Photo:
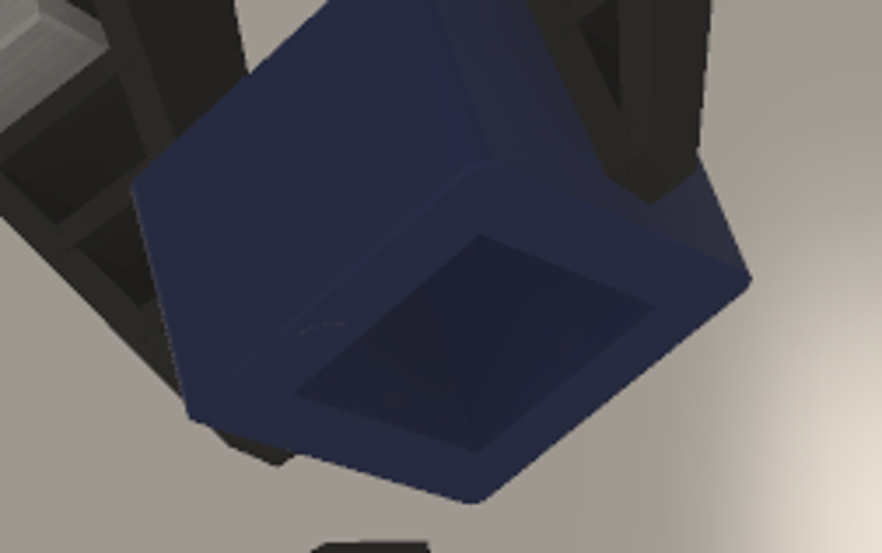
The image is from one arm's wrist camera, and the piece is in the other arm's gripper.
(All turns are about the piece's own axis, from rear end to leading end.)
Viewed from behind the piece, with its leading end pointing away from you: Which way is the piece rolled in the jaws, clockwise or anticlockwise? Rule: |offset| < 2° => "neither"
Clockwise
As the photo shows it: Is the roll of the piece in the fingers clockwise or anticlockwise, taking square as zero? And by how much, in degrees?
Anticlockwise, 7°
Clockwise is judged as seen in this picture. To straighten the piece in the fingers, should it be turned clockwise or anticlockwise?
Clockwise
